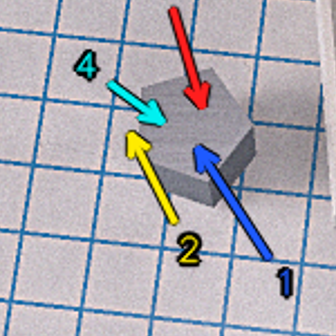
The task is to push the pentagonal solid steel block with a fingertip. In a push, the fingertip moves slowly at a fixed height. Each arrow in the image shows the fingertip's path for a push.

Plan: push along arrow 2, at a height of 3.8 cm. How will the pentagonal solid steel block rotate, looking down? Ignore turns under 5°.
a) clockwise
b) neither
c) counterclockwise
a

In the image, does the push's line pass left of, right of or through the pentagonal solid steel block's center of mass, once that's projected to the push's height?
Left of it

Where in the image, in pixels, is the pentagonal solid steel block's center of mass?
[194, 139]

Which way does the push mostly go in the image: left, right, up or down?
up
